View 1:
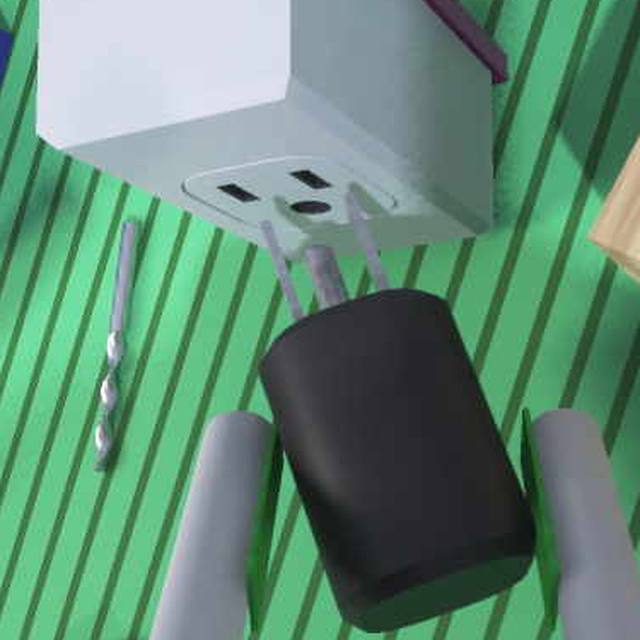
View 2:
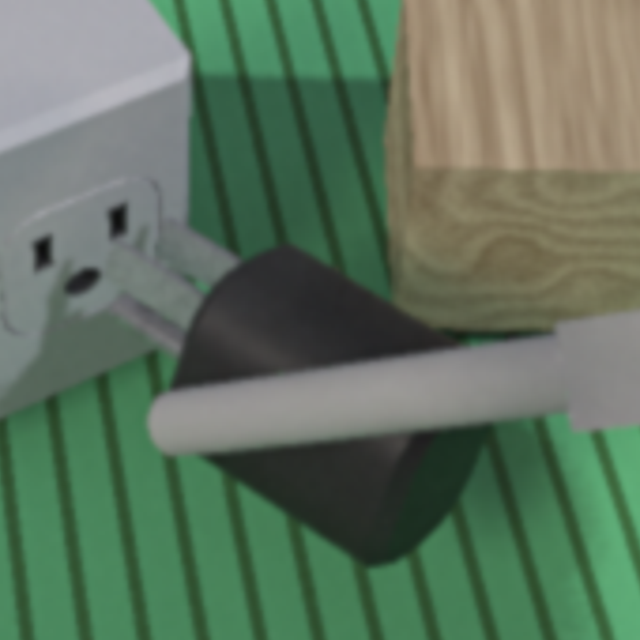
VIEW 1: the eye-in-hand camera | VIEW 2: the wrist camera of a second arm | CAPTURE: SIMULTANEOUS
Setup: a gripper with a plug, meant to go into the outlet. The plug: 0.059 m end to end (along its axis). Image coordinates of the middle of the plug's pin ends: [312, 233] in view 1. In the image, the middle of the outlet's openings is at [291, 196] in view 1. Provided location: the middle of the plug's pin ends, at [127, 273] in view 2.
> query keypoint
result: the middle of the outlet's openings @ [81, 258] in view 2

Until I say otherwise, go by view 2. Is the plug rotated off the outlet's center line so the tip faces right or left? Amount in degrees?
21° left
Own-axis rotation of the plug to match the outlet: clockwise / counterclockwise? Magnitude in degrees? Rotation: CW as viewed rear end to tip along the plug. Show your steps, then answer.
Across its tip, its midline runs from [113, 317] to [140, 228]
Matched to the outlet, that would run from [128, 306] to [125, 238]
So it's rolled about 25° clockwise
Answer: 25° counterclockwise
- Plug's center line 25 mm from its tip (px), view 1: [366, 379]
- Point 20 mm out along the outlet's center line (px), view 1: [291, 324]
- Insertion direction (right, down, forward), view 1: [0.00, -0.99, 0.11]
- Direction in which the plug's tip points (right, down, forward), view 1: [-0.32, -0.90, 0.29]
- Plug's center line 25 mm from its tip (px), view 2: [256, 355]
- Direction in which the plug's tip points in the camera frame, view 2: [-0.79, -0.46, 0.40]
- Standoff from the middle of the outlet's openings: 6.7 mm
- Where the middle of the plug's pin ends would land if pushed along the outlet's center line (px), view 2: [106, 242]
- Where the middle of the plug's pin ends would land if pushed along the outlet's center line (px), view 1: [312, 189]
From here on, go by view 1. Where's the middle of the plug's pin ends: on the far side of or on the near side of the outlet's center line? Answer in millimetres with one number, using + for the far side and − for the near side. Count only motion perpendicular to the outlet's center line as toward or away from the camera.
-3.2
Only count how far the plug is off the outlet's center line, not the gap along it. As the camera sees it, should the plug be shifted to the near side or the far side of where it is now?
the far side
